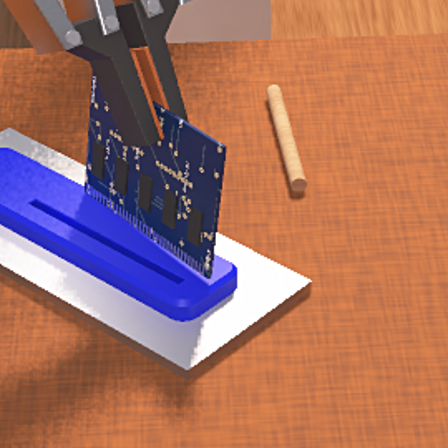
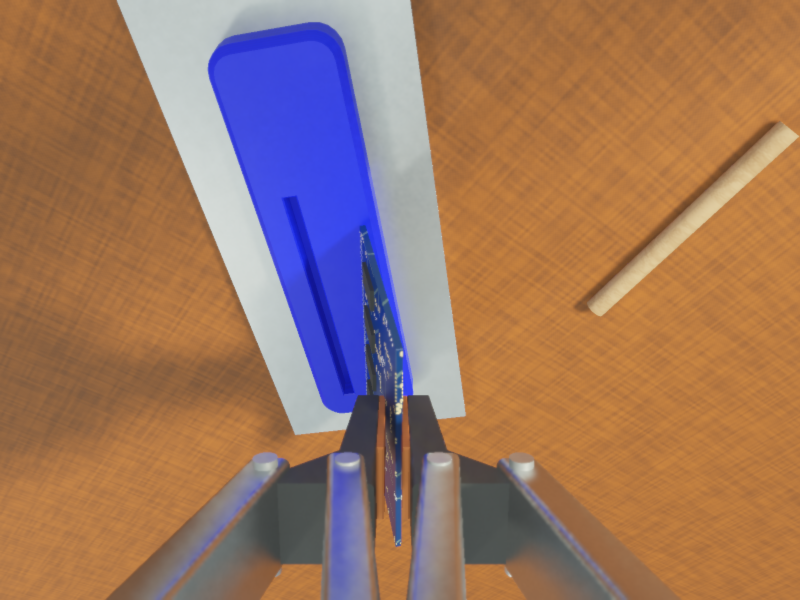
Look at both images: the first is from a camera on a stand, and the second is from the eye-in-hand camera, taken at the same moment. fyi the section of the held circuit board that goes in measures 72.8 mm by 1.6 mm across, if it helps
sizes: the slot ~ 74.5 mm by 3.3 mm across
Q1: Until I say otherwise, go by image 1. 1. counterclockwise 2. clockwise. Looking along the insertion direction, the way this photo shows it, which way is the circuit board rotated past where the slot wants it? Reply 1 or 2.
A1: 2
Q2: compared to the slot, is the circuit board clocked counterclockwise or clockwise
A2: clockwise
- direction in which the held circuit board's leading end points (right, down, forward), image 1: [-0.12, 0.84, 0.53]
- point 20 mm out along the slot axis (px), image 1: [100, 192]
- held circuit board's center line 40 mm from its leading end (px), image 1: [154, 129]
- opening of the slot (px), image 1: [104, 239]
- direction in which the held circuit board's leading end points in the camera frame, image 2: [-0.19, -0.61, 0.77]
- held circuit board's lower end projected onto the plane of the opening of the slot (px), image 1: [145, 236]
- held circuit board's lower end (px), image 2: [366, 330]
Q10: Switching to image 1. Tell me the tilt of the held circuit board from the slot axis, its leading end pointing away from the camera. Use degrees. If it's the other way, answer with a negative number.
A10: -7
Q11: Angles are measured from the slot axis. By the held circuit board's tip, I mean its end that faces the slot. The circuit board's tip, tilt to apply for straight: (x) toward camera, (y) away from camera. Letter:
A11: y
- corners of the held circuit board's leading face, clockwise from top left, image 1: [86, 193], [90, 192], [208, 276], [205, 277]
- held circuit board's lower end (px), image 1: [145, 233]
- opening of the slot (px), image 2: [323, 308]
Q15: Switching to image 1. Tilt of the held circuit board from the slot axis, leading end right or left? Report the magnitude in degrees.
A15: left, 8°
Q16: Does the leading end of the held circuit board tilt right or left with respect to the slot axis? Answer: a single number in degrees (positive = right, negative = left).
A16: -8
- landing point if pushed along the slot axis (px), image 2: [366, 328]
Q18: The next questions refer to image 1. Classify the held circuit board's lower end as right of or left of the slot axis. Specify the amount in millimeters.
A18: right, 14.5 mm
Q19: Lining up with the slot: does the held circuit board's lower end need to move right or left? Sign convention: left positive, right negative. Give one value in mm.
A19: +14.5
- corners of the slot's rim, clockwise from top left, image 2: [283, 198], [295, 197], [354, 393], [344, 395]
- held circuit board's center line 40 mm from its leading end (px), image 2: [391, 432]
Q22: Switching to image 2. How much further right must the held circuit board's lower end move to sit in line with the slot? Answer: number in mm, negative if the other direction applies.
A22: -13.2
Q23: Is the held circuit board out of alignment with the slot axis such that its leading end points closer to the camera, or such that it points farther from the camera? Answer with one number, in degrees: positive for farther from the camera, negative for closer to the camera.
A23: +2
